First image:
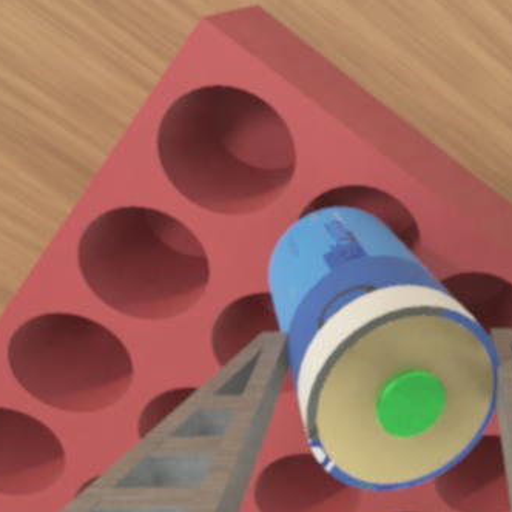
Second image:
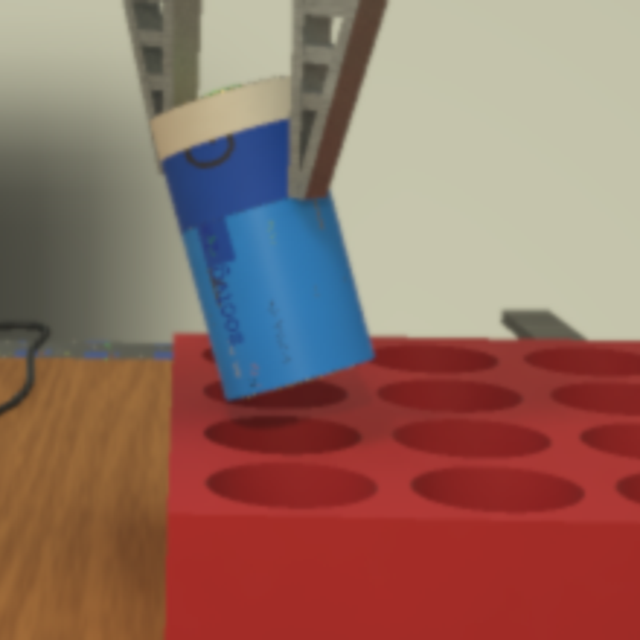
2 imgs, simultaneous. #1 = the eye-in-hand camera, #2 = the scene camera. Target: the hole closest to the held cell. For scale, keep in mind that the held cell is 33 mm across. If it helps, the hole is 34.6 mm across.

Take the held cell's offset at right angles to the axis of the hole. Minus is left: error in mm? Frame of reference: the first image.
-3.3 mm
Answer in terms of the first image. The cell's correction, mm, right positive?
3.3 mm
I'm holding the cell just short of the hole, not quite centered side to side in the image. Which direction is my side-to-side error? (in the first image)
Leftward.
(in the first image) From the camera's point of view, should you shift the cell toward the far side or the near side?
The near side
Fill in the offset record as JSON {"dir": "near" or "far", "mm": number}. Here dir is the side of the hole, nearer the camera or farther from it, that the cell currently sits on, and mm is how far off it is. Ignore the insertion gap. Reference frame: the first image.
{"dir": "far", "mm": 2.2}
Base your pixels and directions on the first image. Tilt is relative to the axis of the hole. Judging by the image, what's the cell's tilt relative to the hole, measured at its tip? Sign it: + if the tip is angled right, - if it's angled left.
-17°
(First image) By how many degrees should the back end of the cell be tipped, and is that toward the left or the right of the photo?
17°, toward the left.
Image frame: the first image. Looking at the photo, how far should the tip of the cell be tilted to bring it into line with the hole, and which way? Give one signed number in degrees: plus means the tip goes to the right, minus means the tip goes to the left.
17°
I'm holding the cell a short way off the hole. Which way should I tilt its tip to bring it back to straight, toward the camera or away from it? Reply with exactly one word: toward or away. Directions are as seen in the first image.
toward
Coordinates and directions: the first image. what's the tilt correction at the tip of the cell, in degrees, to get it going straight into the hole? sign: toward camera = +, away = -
+12°
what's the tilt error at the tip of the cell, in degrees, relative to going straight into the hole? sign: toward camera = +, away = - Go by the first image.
-12°
